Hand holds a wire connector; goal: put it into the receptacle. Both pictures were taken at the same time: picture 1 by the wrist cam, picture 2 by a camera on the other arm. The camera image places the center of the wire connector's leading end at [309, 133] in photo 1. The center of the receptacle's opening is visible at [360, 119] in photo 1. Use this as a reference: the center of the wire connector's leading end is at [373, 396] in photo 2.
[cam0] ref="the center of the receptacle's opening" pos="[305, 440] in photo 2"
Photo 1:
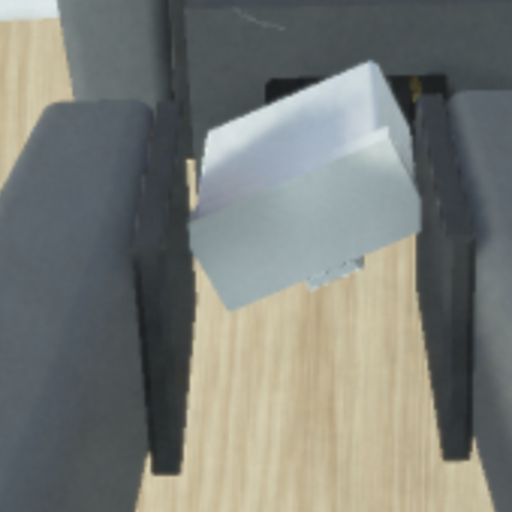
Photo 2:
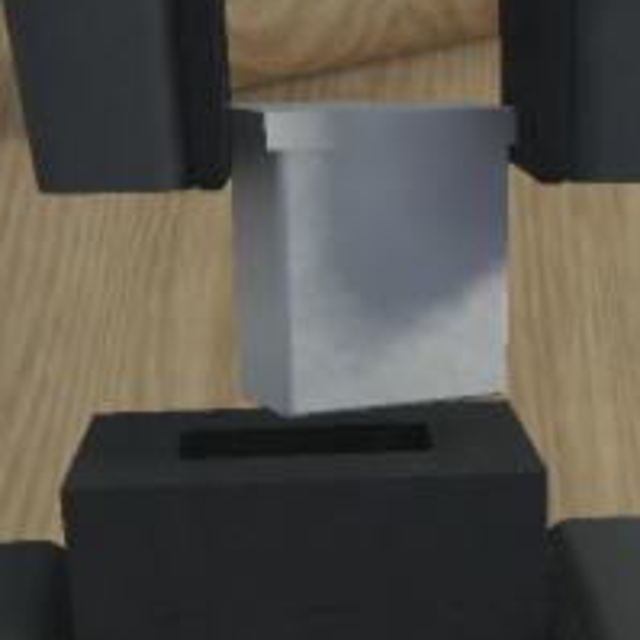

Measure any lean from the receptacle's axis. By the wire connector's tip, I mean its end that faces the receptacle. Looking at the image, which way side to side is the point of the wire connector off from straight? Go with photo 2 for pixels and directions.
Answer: Left
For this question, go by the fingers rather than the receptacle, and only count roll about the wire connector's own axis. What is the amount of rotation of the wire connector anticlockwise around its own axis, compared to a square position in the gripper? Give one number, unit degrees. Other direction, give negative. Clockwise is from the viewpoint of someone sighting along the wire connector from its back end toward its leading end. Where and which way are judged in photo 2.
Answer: 24
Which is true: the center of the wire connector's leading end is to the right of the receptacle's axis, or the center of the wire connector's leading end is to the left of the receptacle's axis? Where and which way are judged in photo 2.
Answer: right
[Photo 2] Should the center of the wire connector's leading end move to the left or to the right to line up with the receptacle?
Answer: left
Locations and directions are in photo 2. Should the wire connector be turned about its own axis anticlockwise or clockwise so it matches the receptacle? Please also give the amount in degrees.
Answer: clockwise, 24°
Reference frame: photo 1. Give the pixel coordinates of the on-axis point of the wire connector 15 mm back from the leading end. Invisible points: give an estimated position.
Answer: [307, 213]
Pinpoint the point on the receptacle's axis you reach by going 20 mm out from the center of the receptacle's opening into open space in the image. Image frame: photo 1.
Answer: [372, 225]
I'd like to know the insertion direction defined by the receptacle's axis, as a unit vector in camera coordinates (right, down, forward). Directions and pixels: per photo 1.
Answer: [-0.11, -0.46, 0.88]
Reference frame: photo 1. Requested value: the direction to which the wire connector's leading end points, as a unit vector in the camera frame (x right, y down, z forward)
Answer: [-0.08, -0.46, 0.89]
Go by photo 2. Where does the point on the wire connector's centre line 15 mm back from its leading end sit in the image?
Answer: [370, 146]
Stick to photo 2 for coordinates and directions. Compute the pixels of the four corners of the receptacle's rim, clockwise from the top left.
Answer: [181, 430], [426, 422], [435, 450], [174, 460]
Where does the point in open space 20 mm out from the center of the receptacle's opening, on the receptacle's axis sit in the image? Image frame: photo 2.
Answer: [287, 107]
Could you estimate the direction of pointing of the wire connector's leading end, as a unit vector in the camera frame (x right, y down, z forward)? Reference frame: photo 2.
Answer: [-0.02, 0.93, 0.38]
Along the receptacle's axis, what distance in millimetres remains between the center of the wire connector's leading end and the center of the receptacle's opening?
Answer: 2.7 mm
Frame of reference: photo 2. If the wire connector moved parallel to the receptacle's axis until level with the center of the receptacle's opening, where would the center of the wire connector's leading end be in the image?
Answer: [374, 438]
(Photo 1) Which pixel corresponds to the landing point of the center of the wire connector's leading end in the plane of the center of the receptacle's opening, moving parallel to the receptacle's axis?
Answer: [308, 120]
